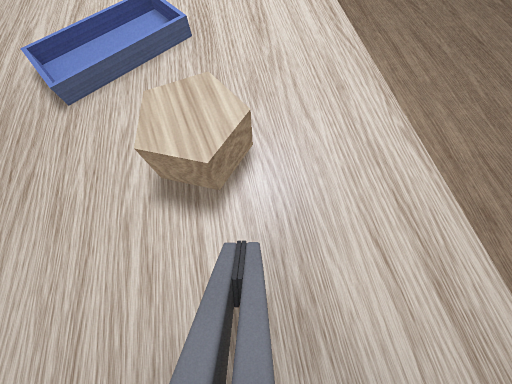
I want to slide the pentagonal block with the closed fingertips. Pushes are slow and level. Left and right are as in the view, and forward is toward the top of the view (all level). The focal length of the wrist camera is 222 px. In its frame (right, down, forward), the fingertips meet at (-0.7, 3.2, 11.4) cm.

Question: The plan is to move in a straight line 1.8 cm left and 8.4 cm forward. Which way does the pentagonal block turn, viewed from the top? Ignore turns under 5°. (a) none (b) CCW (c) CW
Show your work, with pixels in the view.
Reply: The push goes from (242, 253) to (217, 123).
In the view, it goes mostly up.
The center of mass is at (197, 133). Projected to the push's height, it's at (193, 125).
The push's line passes right of the center of mass.
Pushing up, right of the center of mass, turns it counterclockwise.
Answer: b
